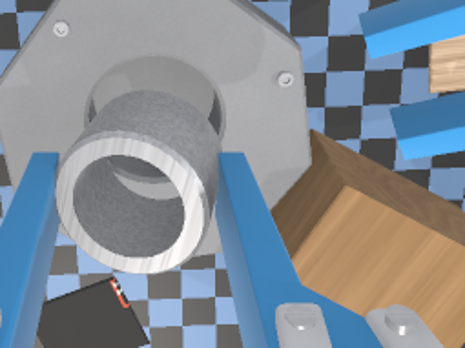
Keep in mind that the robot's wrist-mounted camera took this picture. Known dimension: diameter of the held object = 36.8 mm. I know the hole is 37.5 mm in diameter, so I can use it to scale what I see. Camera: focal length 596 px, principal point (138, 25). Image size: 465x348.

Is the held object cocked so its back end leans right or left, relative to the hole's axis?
left
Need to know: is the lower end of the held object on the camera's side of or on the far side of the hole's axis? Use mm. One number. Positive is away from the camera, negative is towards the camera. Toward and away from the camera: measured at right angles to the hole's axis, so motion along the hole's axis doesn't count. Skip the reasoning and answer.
4.3
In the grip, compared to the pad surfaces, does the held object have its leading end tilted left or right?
right
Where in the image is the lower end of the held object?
(153, 155)
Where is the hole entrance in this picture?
(155, 120)
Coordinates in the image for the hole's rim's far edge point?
(158, 179)
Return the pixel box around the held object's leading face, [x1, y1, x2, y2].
[87, 90, 223, 216]
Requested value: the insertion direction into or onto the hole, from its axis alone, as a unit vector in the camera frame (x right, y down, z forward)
[0.00, -0.28, 0.96]
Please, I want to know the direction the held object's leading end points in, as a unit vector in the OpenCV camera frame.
[0.26, -0.28, 0.92]
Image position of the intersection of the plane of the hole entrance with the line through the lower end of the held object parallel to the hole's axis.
(152, 134)
